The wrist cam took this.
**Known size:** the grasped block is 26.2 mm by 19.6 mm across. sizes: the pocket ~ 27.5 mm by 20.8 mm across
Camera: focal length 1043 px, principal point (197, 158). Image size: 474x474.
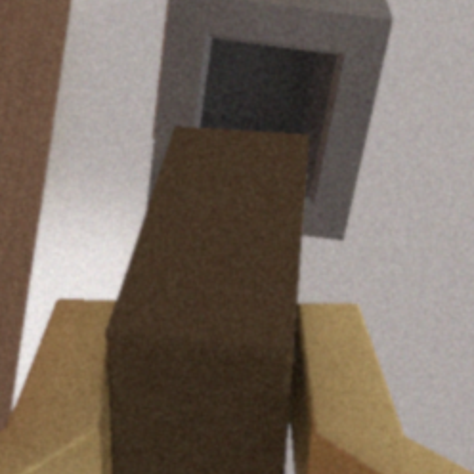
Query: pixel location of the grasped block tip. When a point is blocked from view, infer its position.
(239, 206)

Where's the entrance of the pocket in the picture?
(262, 123)

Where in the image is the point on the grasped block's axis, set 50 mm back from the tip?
(197, 435)

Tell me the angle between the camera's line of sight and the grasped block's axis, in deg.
30.6°

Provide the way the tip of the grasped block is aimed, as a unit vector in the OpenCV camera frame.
[0.13, -0.46, 0.88]

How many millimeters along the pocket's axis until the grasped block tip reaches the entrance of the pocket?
23 mm

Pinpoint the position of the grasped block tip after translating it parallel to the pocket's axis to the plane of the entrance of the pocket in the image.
(241, 136)

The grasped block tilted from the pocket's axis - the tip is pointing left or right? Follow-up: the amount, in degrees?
right, 4.6°

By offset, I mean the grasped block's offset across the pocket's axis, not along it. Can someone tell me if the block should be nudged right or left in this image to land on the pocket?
It should be nudged right.

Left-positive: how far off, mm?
4 mm

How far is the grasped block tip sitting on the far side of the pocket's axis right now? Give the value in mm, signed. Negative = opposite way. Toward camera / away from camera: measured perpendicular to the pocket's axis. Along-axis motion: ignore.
+2

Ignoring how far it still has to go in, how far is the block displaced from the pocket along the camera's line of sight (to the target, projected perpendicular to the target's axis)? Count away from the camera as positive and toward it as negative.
+2 mm

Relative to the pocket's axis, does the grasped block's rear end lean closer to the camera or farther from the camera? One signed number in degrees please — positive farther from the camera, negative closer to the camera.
-0.8

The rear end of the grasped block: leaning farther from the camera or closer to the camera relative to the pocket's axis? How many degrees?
closer, 0.8°

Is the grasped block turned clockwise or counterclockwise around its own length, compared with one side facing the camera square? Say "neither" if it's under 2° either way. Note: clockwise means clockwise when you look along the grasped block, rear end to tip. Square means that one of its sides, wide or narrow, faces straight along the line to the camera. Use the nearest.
counterclockwise

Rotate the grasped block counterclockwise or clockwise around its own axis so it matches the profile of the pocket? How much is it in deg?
clockwise, 6.4°
